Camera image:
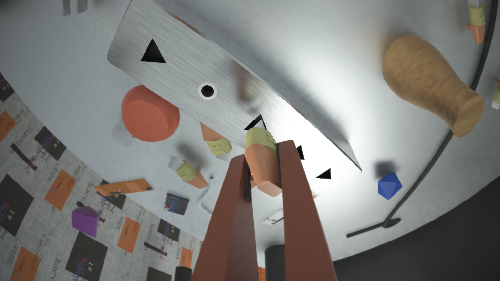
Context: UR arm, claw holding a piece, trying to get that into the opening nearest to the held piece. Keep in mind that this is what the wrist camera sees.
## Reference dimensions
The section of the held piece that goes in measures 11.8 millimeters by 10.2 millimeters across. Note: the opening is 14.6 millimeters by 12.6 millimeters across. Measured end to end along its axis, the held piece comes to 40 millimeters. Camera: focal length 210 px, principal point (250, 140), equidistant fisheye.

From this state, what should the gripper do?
Tilt the piece's tail end 5° left and 5° farther from the camera, pivoting on its tip. Twist it 2° counterclockwise, as seen from its tail end. Shift the piece 3.8 mm farther from the camera. Then guide it straight in.
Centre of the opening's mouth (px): (257, 125)
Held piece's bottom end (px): (258, 130)
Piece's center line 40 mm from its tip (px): (269, 189)
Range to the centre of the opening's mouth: 11.7 cm
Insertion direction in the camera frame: [0.00, -0.65, 0.76]
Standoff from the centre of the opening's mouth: 8.8 mm
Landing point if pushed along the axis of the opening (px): (257, 120)
